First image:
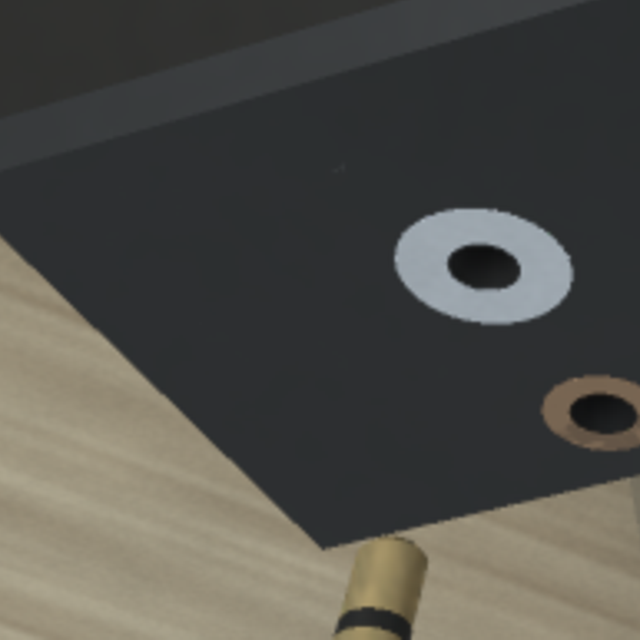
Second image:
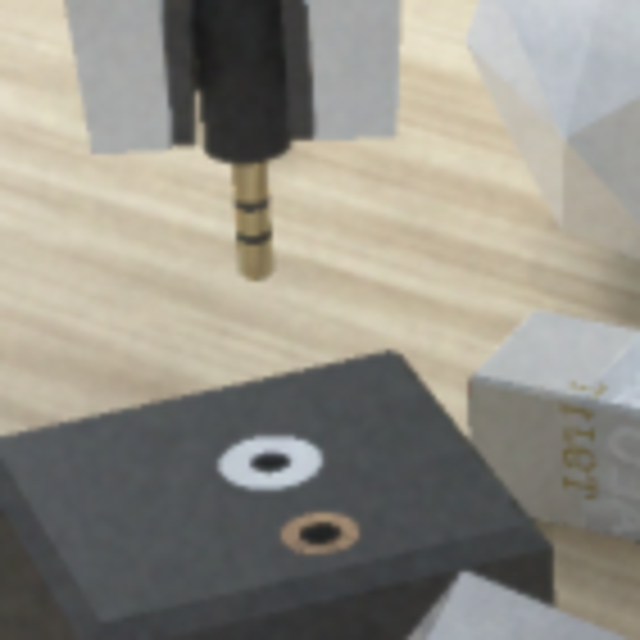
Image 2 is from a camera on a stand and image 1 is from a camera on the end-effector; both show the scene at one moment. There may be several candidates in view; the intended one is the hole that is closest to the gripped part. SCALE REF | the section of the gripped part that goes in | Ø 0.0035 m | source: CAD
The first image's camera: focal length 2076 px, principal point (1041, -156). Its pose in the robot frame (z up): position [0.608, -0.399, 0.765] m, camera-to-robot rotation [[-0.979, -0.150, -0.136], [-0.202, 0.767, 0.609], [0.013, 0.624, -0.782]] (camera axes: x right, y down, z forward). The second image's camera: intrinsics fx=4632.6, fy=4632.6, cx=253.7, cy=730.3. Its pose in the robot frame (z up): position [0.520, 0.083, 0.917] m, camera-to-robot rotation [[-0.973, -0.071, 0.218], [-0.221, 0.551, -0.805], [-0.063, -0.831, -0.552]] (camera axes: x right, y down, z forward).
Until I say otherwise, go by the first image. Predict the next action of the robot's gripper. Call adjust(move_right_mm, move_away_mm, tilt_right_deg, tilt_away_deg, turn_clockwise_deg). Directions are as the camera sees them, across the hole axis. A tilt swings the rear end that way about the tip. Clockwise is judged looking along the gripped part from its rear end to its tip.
adjust(0.9, 2.1, 0, 0, 0)
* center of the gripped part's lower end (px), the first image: (395, 549)
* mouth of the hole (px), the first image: (484, 267)
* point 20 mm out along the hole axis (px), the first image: (406, 578)
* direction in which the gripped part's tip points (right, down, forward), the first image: [-0.01, -0.62, 0.78]
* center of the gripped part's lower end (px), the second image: (256, 274)
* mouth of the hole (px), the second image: (270, 462)
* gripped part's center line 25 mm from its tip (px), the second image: (240, 39)
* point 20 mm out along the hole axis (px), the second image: (257, 284)
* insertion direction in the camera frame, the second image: [0.06, 0.83, 0.55]
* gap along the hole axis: 19.8 mm
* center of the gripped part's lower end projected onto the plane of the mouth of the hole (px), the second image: (269, 451)
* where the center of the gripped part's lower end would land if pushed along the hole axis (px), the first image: (474, 241)
